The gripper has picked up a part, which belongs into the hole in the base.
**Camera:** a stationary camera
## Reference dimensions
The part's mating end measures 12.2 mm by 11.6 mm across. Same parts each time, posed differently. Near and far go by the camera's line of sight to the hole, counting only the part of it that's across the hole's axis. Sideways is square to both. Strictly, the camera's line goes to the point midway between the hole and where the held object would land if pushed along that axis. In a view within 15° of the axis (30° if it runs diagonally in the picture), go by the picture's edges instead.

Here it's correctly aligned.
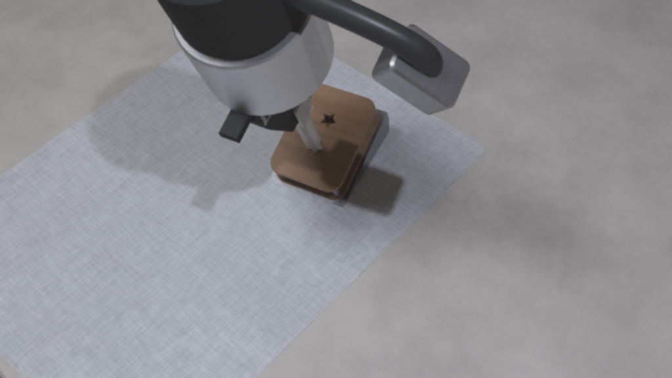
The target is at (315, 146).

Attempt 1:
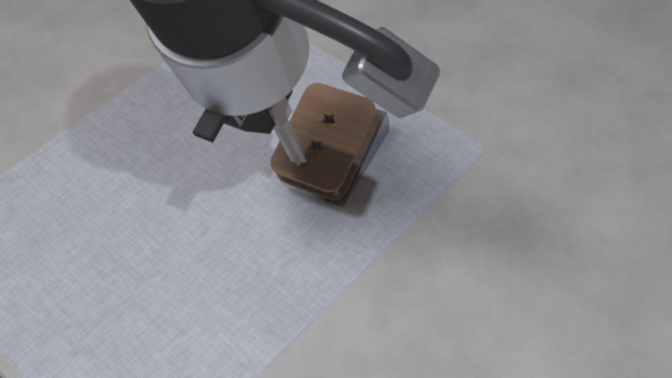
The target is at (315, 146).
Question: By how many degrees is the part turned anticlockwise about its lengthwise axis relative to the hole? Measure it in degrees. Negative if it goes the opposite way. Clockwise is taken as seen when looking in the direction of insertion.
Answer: -1
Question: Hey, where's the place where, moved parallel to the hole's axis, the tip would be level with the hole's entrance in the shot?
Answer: (300, 160)
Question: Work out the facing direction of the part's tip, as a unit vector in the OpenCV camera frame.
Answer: [0.25, 0.50, 0.83]
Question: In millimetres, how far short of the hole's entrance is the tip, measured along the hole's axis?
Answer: 2 mm

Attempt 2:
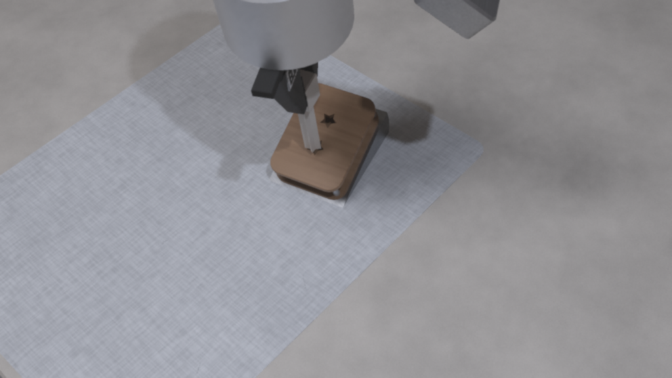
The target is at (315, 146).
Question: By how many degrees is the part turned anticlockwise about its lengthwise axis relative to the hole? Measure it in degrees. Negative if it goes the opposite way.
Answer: +1
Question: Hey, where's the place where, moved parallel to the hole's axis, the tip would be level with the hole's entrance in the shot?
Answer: (314, 148)
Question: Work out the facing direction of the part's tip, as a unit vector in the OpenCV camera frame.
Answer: [0.09, 0.53, 0.84]
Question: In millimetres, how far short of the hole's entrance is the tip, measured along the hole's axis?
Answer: 4 mm

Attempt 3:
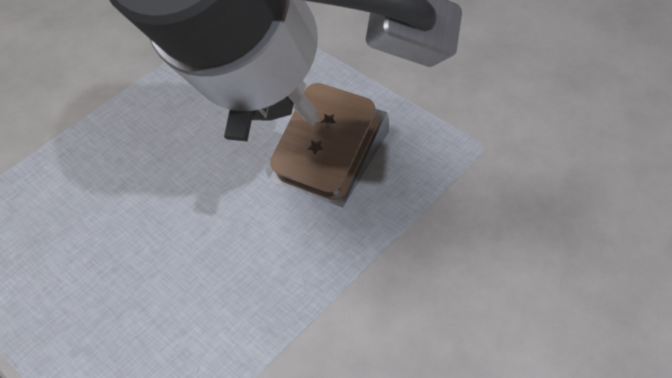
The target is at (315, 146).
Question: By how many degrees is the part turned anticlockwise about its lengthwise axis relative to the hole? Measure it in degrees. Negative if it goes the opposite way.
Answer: +1
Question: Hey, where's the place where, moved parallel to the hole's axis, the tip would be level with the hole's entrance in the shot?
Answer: (318, 128)
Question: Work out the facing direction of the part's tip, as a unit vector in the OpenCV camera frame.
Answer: [0.25, 0.24, 0.94]
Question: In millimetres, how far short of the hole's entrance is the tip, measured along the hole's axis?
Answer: 16 mm

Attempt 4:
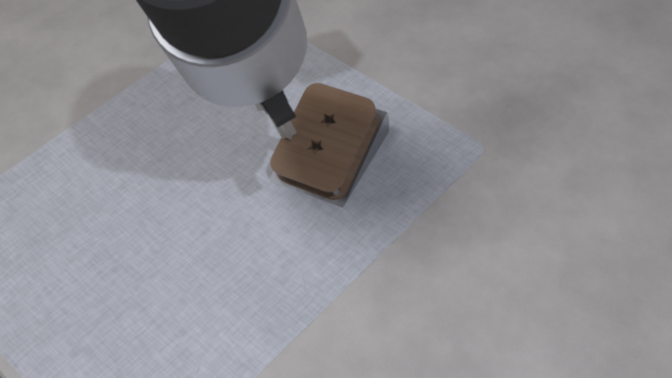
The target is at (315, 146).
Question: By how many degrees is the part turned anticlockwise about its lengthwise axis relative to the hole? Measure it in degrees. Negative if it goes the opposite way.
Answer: +26
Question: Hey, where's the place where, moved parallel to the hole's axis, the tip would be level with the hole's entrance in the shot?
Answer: (289, 134)
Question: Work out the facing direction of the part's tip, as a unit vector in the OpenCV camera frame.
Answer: [0.18, 0.38, 0.91]
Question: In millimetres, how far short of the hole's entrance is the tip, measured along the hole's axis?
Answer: 1 mm

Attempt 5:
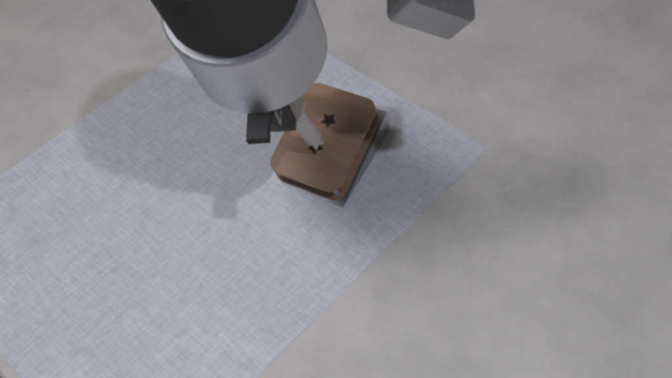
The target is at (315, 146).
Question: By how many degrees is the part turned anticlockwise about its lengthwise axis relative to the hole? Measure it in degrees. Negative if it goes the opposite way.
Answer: +5
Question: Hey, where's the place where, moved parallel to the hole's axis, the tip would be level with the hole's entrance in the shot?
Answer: (319, 147)
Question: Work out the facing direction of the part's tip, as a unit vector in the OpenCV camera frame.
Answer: [0.29, 0.33, 0.90]
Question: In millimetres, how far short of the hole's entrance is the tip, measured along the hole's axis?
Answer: 10 mm

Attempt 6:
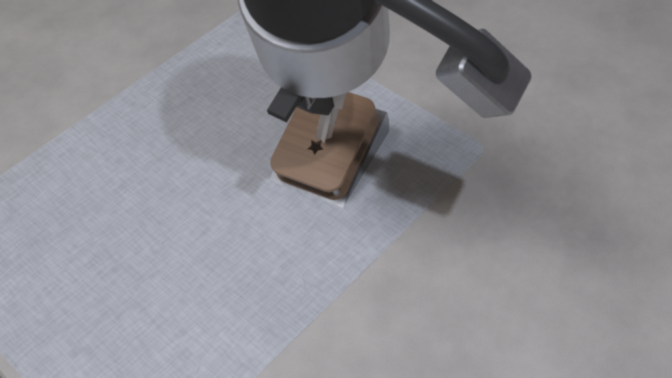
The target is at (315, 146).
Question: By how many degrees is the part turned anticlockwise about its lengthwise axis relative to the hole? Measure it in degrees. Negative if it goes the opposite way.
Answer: +15
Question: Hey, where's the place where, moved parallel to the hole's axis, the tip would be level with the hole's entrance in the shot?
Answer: (323, 137)
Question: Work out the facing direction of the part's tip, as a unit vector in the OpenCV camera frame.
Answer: [-0.13, 0.43, 0.89]
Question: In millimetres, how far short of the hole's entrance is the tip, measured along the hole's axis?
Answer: 3 mm

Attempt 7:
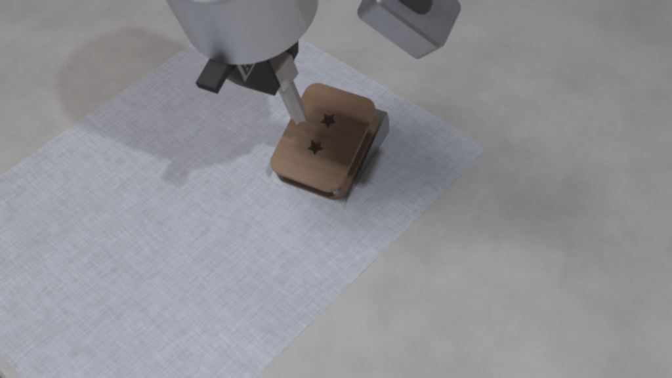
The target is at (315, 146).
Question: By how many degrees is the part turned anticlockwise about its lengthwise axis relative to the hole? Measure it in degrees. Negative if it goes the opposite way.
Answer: -12
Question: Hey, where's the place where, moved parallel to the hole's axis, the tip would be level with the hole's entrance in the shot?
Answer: (308, 135)
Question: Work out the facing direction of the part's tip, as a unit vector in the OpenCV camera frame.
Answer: [0.17, 0.40, 0.90]
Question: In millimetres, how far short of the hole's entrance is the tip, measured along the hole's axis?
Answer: 30 mm
